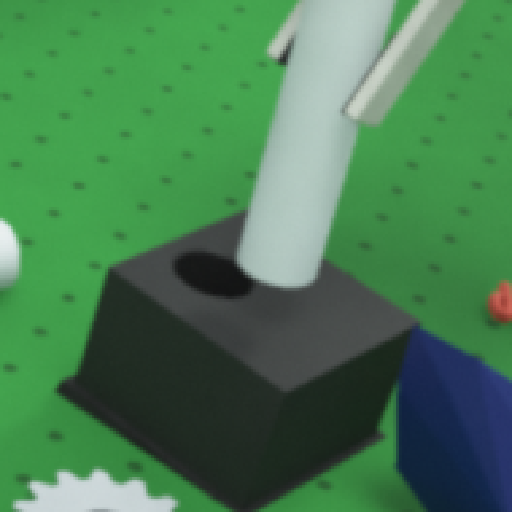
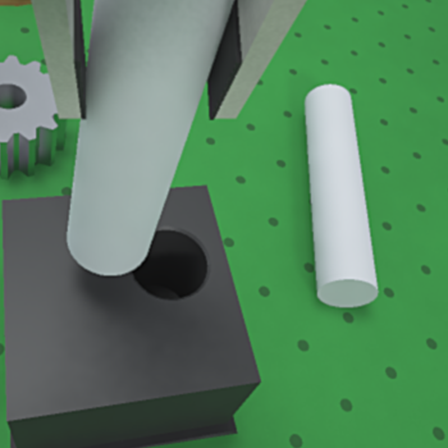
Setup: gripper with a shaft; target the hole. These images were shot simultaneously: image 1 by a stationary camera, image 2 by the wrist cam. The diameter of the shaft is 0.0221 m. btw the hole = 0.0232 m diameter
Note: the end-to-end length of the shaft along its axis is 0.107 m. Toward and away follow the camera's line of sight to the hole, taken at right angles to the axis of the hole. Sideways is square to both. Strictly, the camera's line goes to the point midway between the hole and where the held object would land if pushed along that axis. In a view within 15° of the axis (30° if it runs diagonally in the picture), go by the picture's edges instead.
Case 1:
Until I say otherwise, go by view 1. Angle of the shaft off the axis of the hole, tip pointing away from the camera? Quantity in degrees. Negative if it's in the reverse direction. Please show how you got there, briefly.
If it were straight, the shaft would be seen about 59° from end-on
It's seen about 61° from end-on
Its back end leans 61 - 59 = 2° further from the camera, so its tip points nearer to the camera
=> -2
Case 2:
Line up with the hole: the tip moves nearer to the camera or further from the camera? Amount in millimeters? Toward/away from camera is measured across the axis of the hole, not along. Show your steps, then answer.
View 1: tip at (276, 265), hole at (213, 272)
View 2: tip at (108, 238), hole at (169, 261)
Let g be the gap along the axis, d the offset away from view 1's camera, and s the offset to the right in view 1
s ≈ 15.8 mm
In view 1 it looks 7.3 mm out along the axis: 0.85 g + 0.52 d - 0.01 s = 7.3
In view 2 it looks 1.5 mm out along the axis: 0.5 g - 0.52 d - 0.7 s = 1.5
Solving: g = 14.8 mm, d = -9.9 mm
=> 9.9 mm further
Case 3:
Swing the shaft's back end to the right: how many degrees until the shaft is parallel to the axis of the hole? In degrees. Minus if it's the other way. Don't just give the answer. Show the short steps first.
Tip at (276, 265)
50 mm back along its center line: (320, 106)
If it were straight, that would be at (330, 112)
The difference has a component of 11.4 px to the left
At about 3.86 px/mm, that's 11.4 / 3.86 = 3.0 mm
Its back end leans asin(3.0 / 50) = 3° that way, so its tip points to the right
=> 3
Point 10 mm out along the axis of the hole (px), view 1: (223, 244)
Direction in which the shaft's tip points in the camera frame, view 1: [-0.12, 0.85, 0.51]
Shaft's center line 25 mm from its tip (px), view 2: (121, 182)
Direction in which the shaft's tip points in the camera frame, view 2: [-0.20, 0.59, 0.78]
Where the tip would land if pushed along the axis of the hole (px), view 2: (106, 265)
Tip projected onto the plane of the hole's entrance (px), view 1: (261, 308)
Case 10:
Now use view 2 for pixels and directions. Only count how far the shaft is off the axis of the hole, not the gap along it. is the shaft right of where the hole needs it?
no
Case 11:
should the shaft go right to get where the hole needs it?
yes
